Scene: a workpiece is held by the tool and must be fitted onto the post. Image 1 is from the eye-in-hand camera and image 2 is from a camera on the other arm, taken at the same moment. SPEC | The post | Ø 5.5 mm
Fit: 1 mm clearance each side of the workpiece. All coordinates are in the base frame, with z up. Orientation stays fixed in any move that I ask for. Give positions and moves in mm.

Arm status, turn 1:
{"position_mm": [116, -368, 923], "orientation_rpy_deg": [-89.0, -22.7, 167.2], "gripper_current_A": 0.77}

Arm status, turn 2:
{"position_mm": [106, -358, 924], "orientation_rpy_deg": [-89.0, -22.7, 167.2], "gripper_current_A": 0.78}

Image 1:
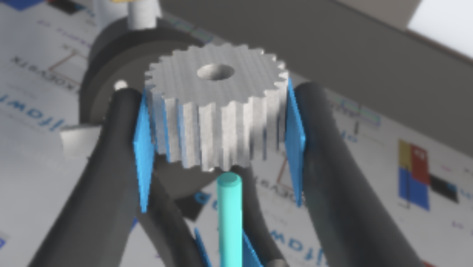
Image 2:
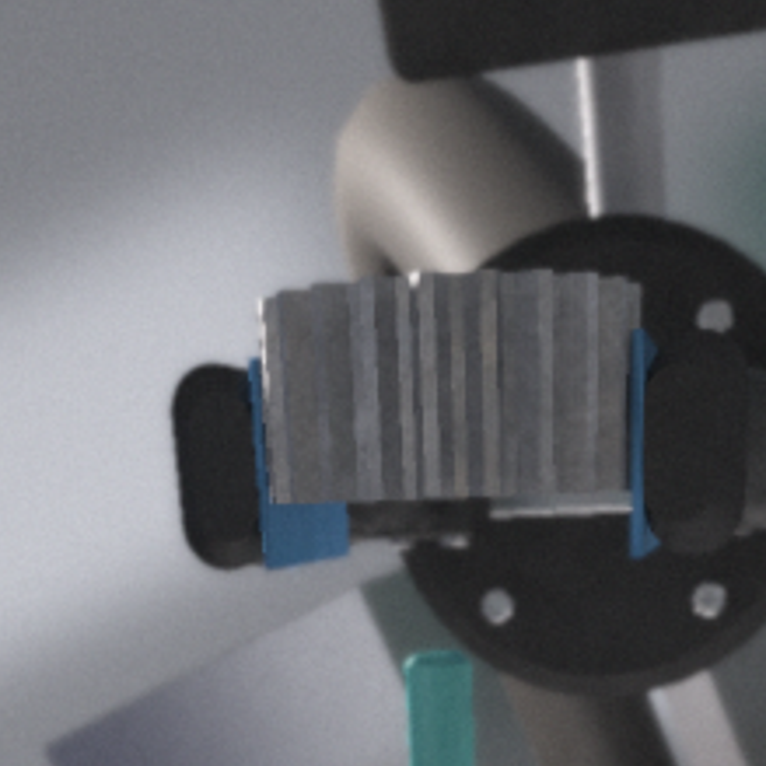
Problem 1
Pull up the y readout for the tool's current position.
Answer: -358 mm

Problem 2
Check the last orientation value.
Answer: [-89.0, -22.7, 167.2]
